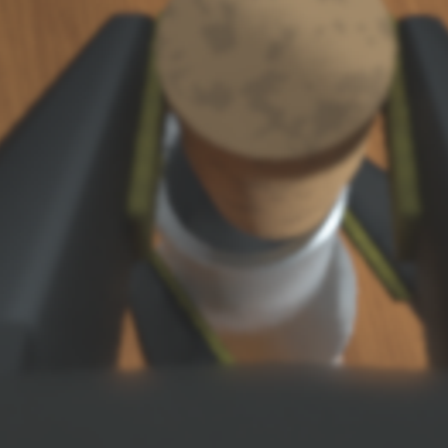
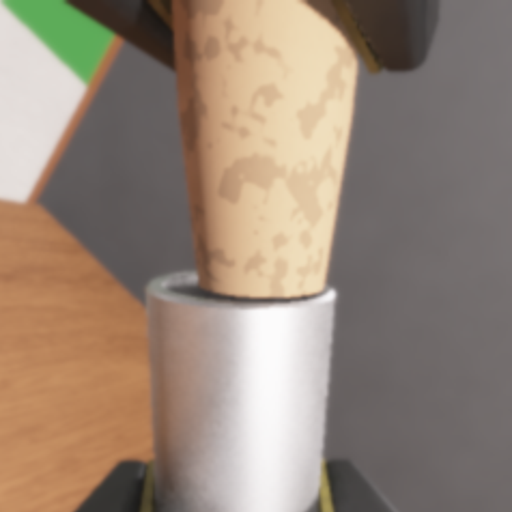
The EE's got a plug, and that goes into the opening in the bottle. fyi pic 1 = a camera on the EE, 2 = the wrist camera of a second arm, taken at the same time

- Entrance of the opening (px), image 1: (246, 172)
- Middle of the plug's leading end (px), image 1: (274, 174)
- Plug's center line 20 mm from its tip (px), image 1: (275, 102)
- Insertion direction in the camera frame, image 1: [-0.03, 0.35, 0.94]
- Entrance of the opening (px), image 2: (240, 285)
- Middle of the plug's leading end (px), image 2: (260, 284)
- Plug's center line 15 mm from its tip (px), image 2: (264, 120)
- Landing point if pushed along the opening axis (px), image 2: (260, 289)
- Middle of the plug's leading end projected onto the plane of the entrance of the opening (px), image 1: (274, 175)
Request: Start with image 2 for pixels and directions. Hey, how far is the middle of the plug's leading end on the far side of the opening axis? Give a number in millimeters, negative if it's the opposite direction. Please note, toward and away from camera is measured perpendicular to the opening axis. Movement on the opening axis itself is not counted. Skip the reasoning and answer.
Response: -2
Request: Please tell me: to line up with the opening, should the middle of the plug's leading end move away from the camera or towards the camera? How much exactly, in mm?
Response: 2 mm away
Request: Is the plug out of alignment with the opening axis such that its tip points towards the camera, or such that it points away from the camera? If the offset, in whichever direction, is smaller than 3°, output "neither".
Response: neither
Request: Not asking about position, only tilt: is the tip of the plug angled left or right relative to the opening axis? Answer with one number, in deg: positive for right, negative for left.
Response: 0
